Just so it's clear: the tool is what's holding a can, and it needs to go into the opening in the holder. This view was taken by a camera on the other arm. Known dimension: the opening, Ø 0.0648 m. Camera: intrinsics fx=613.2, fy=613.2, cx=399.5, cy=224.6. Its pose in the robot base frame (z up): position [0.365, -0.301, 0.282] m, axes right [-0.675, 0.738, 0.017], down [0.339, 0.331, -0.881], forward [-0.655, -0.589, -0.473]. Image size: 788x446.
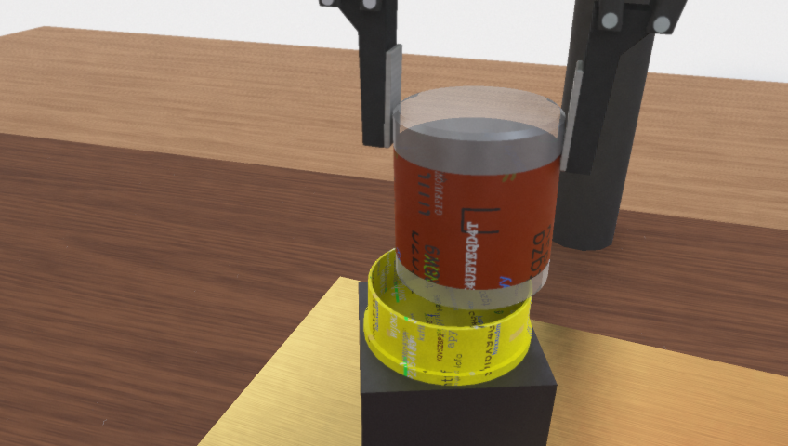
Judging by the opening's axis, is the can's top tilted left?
Yes
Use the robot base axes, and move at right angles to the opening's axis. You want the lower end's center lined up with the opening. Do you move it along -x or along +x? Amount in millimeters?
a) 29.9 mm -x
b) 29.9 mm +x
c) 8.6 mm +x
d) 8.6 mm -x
c
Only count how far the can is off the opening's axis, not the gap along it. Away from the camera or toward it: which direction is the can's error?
Away from the camera.
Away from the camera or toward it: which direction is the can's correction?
Toward the camera.
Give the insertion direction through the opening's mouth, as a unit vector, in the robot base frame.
[0.00, 0.00, -1.00]
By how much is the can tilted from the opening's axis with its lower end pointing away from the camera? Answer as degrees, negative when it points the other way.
-1
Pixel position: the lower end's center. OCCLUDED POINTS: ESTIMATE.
(470, 269)
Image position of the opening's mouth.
(449, 278)
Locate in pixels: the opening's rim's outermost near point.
(444, 326)
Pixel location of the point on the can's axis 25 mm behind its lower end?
(473, 215)
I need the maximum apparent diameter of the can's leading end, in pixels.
141
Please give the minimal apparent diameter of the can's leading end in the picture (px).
74
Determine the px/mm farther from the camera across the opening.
1.3
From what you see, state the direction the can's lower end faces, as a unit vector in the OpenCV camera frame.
[0.01, 0.89, 0.46]
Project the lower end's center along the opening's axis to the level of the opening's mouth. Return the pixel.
(470, 273)
